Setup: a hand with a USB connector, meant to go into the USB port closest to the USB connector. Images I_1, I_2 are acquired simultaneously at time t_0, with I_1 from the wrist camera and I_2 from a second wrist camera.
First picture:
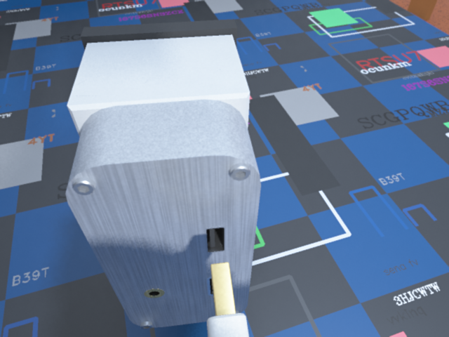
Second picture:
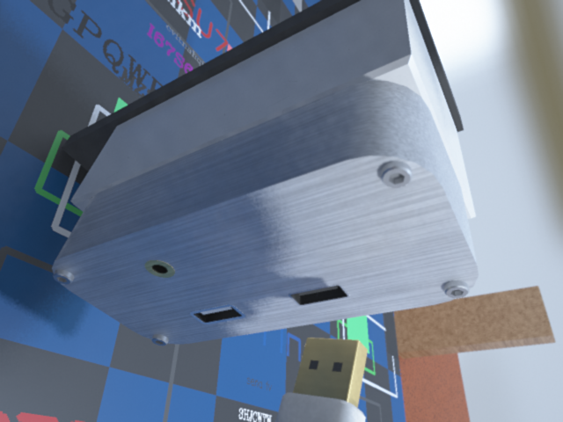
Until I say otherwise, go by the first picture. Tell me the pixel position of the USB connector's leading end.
(219, 270)

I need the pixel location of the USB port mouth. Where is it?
(215, 240)

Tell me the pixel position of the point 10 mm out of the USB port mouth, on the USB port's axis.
(219, 272)

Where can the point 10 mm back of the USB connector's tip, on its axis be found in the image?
(224, 311)

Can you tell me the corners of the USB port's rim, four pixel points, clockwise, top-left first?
(206, 228), (224, 226), (224, 250), (207, 252)

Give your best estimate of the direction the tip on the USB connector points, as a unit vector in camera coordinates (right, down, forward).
[-0.13, -0.83, 0.55]

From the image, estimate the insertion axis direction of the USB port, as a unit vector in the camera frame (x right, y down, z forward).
[-0.12, -0.71, 0.69]

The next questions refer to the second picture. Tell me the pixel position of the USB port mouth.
(318, 295)

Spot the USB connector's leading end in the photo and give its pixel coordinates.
(336, 342)

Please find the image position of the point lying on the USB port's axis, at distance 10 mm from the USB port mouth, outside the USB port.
(315, 336)

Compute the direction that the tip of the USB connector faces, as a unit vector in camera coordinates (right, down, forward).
[0.28, -0.78, 0.56]

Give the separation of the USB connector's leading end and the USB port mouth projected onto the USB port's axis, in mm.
12.2 mm

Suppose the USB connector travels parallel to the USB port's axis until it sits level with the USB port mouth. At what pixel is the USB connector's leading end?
(339, 291)

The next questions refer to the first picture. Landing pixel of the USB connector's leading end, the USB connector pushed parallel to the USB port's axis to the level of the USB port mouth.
(214, 230)

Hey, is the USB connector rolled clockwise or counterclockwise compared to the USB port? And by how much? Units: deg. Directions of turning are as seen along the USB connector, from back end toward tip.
counterclockwise, 1°

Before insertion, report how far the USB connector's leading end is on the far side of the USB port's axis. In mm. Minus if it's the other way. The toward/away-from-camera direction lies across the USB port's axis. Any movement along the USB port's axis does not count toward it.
-5.2

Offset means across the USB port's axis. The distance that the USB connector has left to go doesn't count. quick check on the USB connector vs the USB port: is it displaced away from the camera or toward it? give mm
toward the camera, 5.2 mm

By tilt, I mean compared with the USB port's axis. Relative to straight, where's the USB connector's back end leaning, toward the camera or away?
It's leaning away from the camera.

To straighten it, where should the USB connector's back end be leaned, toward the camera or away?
It should be leaned toward the camera.

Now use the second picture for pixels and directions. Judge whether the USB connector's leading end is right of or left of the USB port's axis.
right

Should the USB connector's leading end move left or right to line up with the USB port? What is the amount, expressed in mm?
left, 4.5 mm

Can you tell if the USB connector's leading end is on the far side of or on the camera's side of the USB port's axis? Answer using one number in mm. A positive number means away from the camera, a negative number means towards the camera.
-2.6

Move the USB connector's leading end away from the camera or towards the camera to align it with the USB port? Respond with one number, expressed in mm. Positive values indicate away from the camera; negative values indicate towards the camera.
2.6
